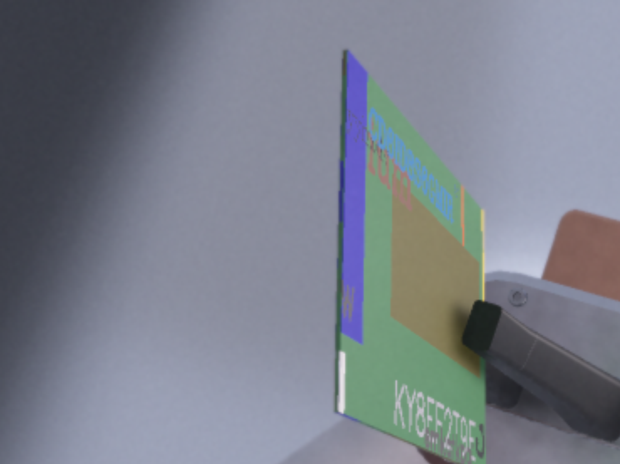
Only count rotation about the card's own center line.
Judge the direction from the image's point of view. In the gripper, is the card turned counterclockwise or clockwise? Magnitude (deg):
Counterclockwise, 20 degrees
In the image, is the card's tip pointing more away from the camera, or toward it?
Toward
